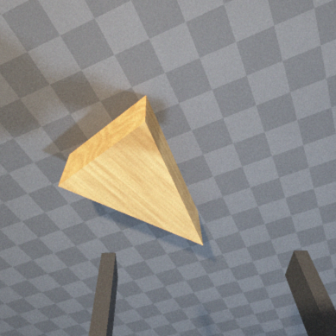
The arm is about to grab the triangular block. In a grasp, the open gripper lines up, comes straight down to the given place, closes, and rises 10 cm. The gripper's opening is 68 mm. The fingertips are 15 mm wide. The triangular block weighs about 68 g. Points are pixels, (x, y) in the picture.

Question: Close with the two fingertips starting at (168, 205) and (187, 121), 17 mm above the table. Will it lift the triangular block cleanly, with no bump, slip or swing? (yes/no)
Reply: no
